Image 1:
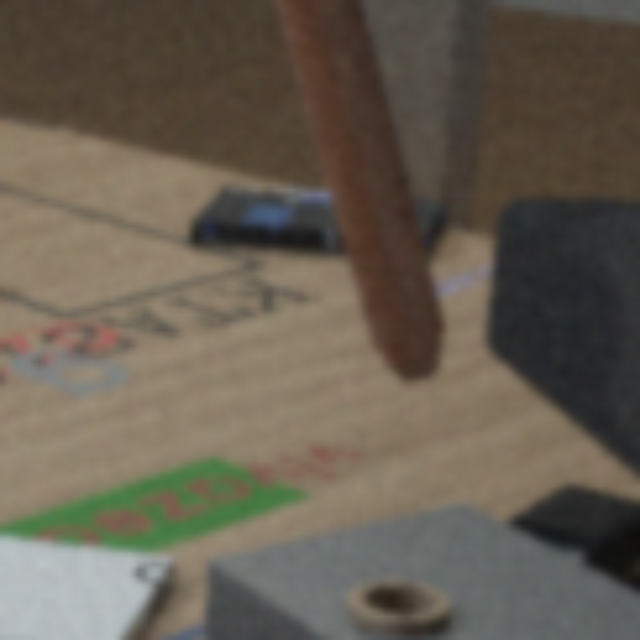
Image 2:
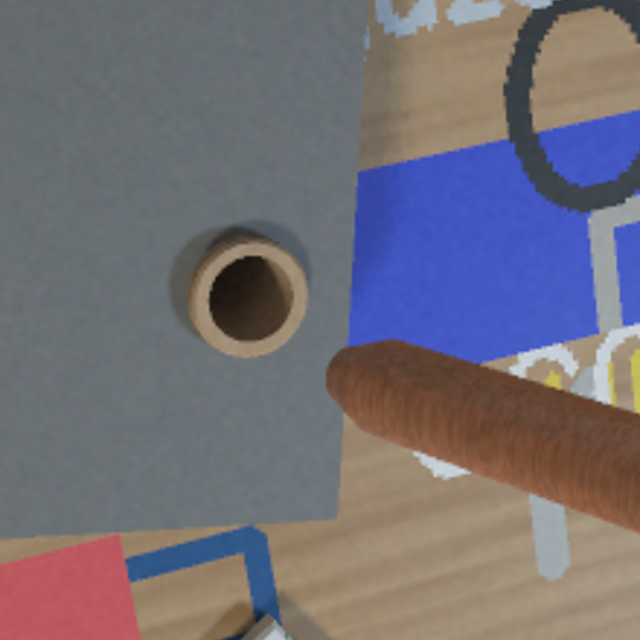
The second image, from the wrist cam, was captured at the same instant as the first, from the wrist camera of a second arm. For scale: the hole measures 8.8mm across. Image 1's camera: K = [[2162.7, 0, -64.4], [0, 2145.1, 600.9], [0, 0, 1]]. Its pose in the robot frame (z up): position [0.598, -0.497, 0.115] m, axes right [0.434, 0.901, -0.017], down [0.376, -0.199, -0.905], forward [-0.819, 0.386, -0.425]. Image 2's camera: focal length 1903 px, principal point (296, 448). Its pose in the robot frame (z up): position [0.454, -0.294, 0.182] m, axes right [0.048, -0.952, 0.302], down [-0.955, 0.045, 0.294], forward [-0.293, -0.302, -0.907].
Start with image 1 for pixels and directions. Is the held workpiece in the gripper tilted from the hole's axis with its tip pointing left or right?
Right

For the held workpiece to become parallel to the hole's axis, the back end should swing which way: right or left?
Right

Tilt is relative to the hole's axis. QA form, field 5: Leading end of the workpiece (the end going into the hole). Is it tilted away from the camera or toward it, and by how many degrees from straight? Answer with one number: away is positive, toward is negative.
14°

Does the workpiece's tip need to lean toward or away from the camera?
It needs to lean toward the camera.
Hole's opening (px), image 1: (400, 599)
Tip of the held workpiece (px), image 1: (418, 369)
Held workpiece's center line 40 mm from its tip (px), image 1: (332, 50)
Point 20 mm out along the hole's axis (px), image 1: (412, 443)
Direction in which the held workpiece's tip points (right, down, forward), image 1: [0.34, 0.77, 0.54]
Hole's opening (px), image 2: (251, 299)
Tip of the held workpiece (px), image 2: (347, 374)
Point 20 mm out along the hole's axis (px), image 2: (313, 348)
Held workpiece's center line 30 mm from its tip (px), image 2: (610, 463)
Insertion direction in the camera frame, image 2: [-0.30, -0.29, 0.91]
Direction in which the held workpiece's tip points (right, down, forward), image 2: [-0.63, -0.25, 0.74]
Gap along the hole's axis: 29.0 mm
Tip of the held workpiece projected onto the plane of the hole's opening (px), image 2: (252, 299)
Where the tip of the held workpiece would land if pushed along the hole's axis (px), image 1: (399, 600)
